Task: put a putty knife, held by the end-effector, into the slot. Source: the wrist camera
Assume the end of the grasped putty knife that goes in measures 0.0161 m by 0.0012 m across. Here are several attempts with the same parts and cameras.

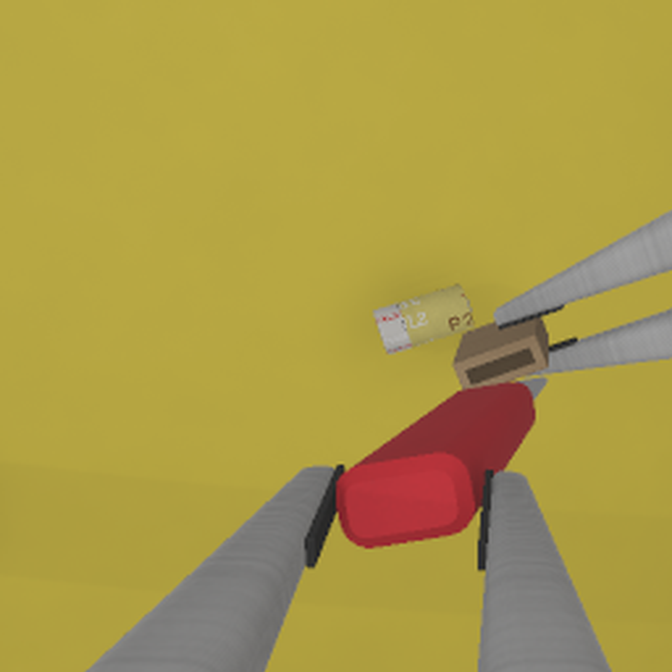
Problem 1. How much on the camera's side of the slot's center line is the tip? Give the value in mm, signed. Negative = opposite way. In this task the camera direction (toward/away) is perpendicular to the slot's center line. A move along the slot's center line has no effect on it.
-1.2
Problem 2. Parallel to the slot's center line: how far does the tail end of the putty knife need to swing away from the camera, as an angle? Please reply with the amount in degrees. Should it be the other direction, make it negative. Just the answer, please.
10
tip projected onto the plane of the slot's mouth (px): [522, 373]

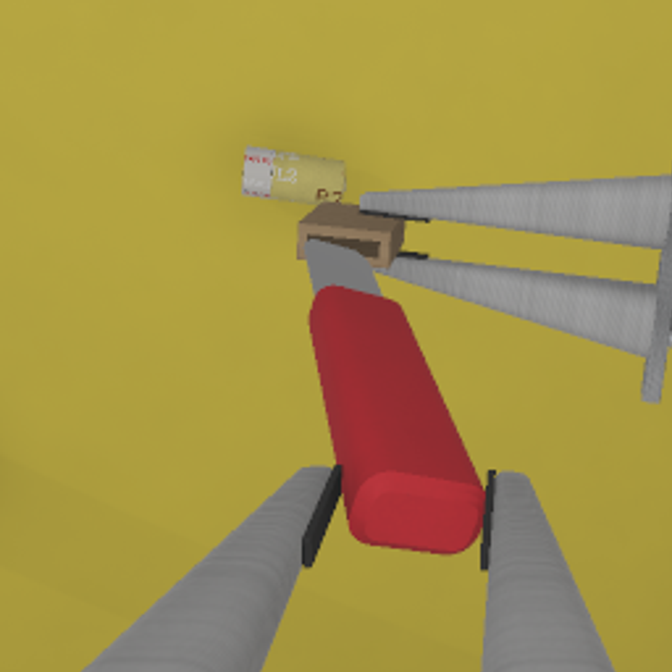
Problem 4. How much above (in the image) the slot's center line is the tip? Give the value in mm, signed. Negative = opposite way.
4.3
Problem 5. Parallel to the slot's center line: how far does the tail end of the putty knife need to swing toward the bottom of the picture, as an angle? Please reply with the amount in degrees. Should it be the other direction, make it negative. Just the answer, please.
-5
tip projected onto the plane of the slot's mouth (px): [345, 231]

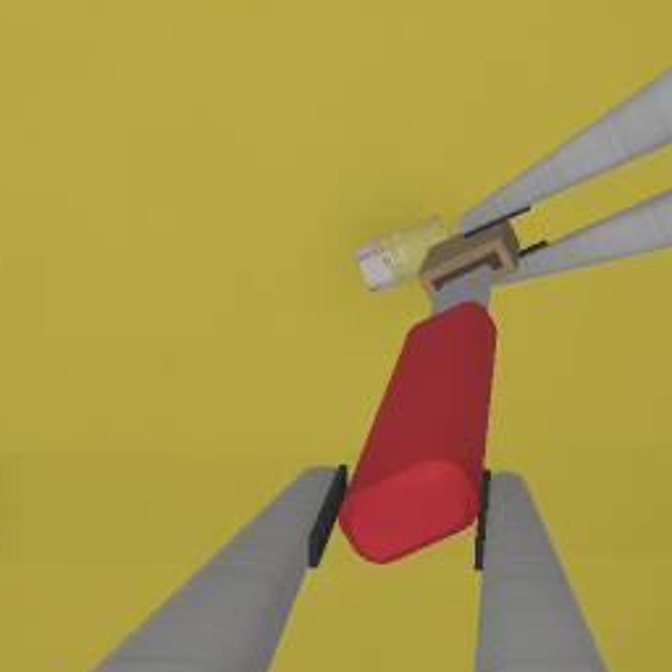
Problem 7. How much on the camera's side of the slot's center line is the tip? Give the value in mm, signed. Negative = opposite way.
-0.2
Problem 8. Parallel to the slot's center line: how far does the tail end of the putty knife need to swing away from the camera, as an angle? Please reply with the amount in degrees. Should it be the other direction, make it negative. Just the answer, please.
0
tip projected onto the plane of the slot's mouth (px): [467, 274]

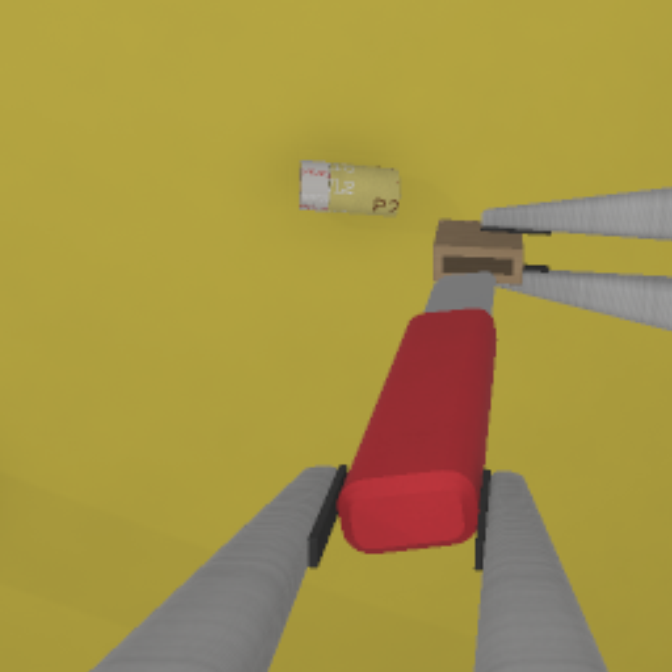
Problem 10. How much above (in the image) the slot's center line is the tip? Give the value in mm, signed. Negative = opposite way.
0.2
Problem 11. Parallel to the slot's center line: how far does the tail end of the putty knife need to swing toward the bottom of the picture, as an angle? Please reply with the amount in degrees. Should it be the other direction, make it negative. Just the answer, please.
1
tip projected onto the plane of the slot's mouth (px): [467, 265]

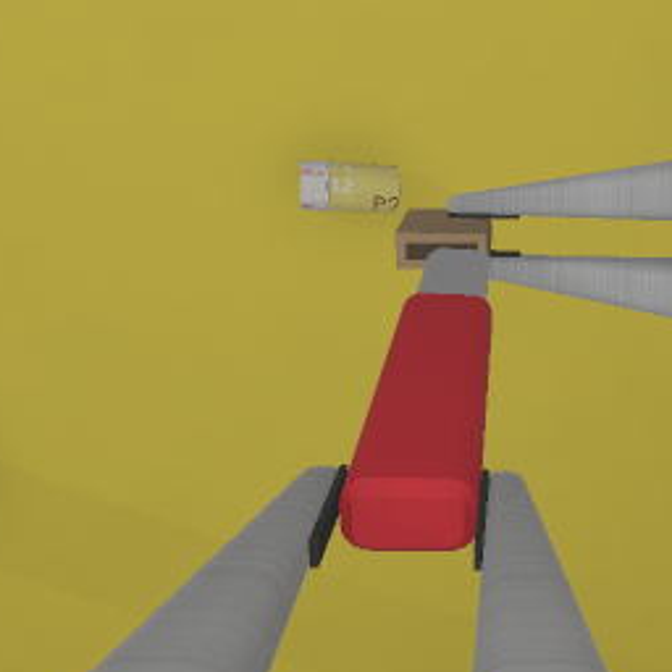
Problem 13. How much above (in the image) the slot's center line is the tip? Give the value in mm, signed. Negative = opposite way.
2.5
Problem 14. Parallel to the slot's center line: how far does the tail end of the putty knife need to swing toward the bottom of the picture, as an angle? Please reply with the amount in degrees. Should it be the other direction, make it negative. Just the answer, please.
-2
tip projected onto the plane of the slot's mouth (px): [463, 242]

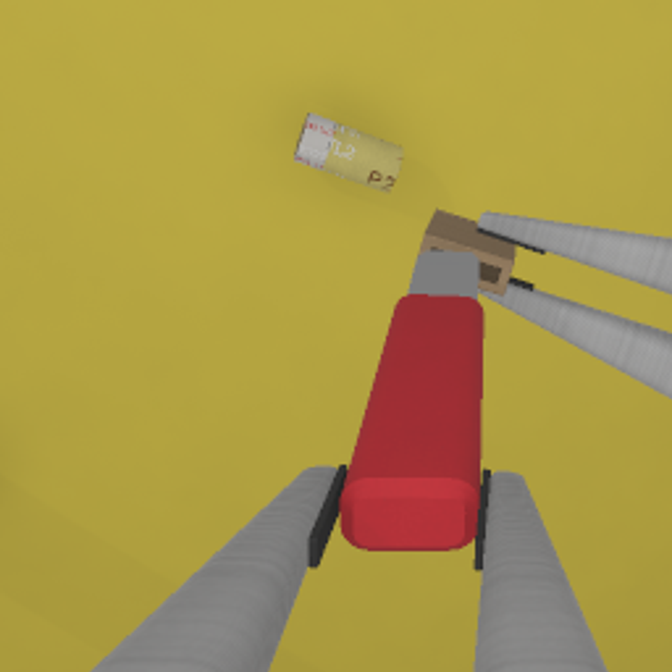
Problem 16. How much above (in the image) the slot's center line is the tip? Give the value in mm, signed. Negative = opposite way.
4.1
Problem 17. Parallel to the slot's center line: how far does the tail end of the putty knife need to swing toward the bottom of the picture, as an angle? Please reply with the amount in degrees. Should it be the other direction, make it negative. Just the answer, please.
-3
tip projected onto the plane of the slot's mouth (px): [449, 251]

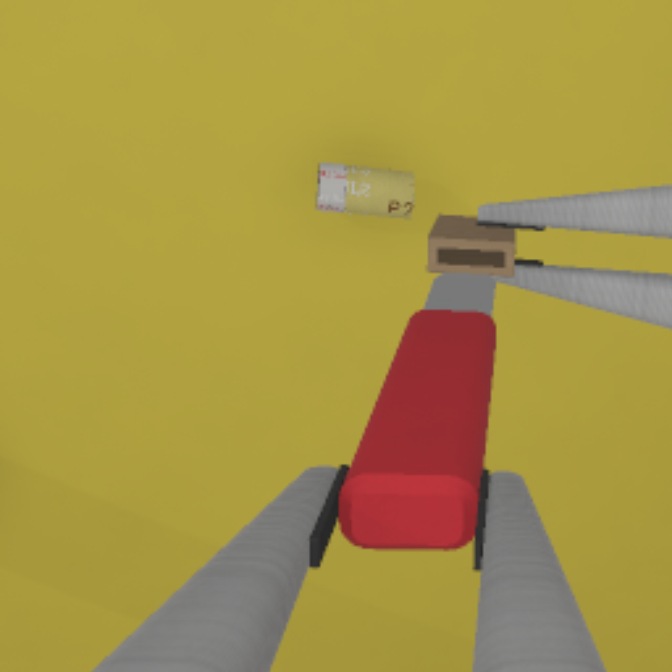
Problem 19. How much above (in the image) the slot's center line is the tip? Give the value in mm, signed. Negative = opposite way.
0.0
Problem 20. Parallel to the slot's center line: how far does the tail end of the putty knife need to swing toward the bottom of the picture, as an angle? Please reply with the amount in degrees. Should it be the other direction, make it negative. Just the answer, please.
0
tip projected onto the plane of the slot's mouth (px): [471, 257]

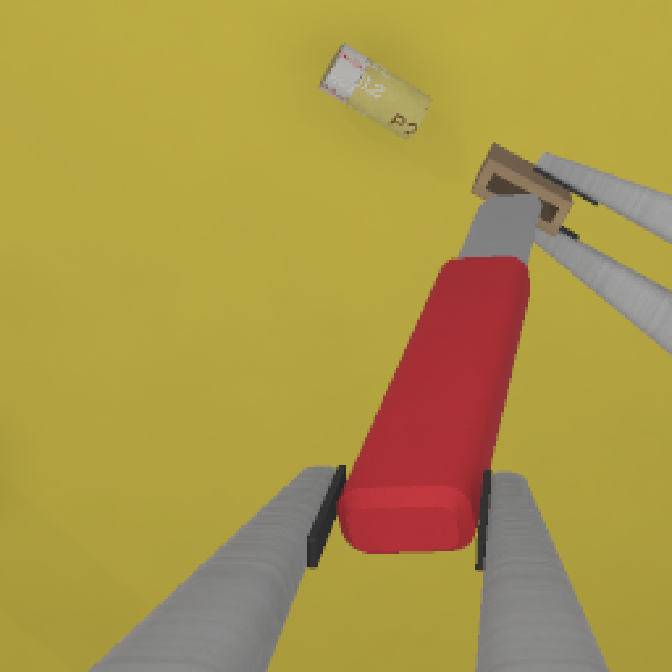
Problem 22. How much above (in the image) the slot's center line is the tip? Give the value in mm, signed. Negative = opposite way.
1.0
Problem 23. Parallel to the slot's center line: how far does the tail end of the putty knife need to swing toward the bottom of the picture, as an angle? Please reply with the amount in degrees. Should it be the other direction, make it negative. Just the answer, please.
-10
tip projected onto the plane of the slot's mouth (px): [514, 194]
